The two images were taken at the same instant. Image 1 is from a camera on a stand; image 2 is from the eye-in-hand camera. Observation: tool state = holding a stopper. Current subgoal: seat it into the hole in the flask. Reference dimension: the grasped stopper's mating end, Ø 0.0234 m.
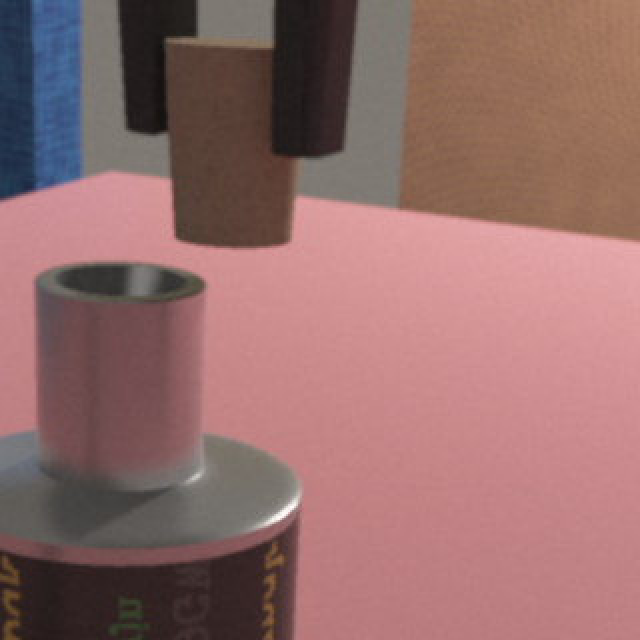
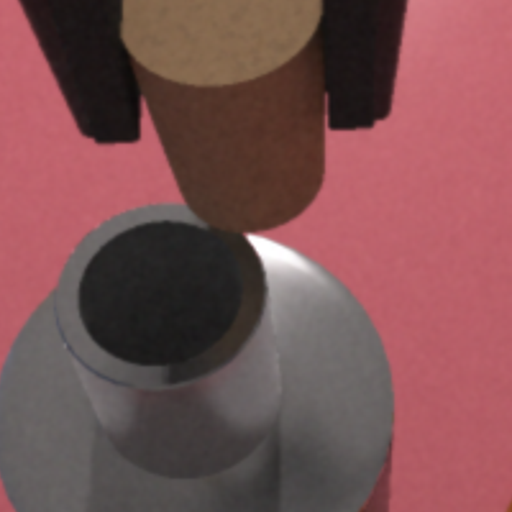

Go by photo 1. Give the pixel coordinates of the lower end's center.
(232, 238)
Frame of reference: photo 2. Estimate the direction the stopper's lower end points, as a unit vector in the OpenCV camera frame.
[0.10, 0.53, 0.84]
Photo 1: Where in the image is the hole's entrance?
(121, 280)
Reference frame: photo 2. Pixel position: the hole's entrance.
(160, 291)
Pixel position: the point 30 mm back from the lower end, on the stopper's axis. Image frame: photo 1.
(236, 65)
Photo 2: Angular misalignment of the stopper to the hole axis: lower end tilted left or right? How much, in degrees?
right, 2 deg
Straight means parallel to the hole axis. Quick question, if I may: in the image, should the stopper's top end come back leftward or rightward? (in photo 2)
It should come back 2° rightward.
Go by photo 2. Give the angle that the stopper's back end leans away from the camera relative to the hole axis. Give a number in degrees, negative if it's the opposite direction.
2
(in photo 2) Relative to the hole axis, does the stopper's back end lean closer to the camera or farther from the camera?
farther
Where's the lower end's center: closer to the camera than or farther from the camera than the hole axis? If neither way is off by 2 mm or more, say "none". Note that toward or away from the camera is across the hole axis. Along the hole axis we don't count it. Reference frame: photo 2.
farther
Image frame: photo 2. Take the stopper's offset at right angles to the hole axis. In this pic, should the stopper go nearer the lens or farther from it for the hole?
Nearer
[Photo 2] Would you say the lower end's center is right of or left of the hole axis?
right
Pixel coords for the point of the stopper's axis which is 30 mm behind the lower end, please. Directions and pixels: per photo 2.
(223, 27)
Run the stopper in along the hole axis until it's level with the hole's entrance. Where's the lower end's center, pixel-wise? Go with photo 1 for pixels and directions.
(231, 278)
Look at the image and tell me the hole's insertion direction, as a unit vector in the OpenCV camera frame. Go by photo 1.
[-0.05, 0.91, 0.40]
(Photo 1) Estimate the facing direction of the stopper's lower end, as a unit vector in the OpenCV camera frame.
[-0.04, 0.93, 0.36]
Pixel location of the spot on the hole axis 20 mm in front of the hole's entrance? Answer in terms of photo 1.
(121, 166)
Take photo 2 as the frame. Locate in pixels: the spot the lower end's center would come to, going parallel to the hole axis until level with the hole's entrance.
(255, 199)
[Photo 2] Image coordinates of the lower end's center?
(251, 171)
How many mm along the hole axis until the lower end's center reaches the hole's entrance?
7.4 mm
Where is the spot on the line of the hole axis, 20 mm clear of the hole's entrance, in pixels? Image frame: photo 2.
(138, 216)
